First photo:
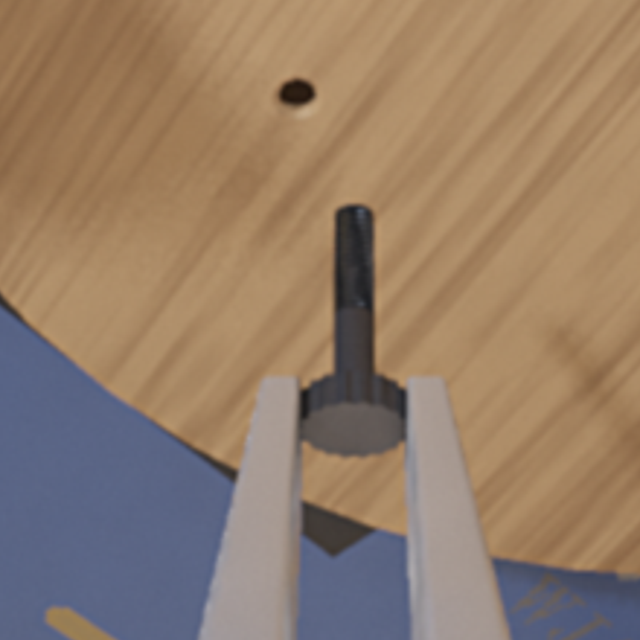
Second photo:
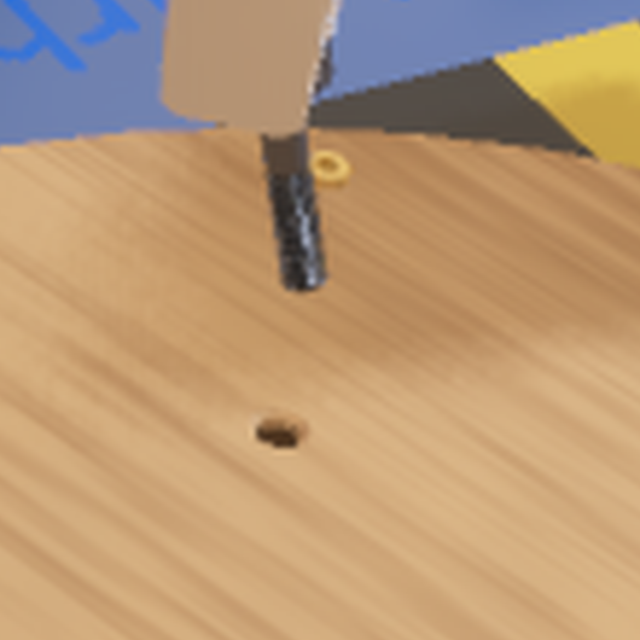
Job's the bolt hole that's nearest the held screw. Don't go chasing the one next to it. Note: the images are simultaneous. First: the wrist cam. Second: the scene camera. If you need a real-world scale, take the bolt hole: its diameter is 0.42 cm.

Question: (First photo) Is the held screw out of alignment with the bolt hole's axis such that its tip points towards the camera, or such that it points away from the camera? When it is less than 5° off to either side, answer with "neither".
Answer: towards
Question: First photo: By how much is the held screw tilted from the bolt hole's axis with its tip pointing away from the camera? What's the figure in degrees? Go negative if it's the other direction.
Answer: -16
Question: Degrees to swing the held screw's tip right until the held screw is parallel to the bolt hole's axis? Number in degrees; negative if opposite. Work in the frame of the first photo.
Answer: 0
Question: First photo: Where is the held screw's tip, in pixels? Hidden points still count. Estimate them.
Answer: (354, 214)
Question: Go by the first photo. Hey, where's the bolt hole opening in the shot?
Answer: (297, 98)
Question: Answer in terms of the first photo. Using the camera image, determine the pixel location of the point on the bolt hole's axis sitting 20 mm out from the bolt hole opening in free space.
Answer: (290, 211)
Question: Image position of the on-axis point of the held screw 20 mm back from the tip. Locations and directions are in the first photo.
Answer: (354, 401)
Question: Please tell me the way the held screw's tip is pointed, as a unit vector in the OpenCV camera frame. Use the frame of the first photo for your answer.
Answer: [0.00, -0.69, 0.73]
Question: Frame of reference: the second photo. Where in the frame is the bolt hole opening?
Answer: (279, 428)
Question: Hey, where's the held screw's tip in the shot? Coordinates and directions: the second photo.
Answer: (304, 280)
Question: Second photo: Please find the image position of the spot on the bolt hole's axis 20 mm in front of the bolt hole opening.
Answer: (313, 244)
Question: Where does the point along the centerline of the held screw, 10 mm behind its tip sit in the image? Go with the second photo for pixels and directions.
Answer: (289, 180)
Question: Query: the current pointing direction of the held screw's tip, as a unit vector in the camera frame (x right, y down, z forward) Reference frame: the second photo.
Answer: [0.18, 0.82, 0.55]
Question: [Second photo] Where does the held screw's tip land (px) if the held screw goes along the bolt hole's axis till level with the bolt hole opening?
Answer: (269, 471)
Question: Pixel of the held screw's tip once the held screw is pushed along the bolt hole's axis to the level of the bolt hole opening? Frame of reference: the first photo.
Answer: (353, 96)
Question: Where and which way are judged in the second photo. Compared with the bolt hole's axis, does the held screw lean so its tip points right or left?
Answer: right
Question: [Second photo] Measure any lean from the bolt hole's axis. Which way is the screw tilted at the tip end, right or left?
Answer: Right
